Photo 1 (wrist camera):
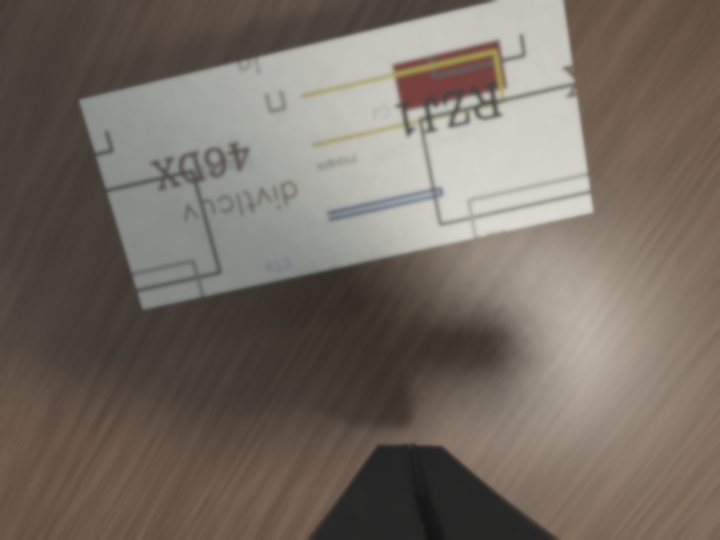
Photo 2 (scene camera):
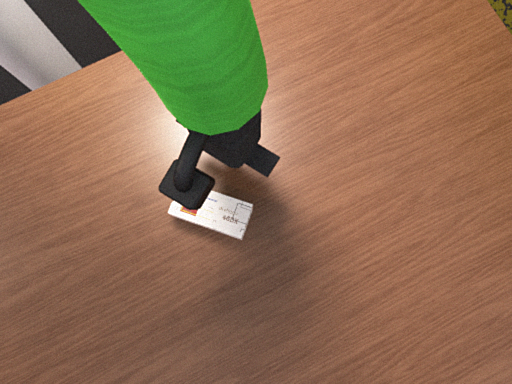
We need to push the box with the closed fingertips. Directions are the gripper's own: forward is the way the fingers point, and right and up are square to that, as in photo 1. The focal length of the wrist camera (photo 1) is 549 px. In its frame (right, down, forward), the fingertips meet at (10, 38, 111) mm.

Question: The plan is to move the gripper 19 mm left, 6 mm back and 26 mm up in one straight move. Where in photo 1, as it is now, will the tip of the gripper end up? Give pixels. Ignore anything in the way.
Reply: (310, 341)

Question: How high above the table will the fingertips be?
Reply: 18 mm

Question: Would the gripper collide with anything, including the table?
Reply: No

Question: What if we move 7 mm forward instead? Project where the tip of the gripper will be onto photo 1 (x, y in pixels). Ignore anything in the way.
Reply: (406, 441)

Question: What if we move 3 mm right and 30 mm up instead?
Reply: (431, 316)

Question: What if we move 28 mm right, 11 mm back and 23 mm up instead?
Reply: (579, 373)

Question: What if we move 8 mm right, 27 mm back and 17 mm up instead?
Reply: (483, 450)

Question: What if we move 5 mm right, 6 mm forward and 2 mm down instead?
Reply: (428, 453)
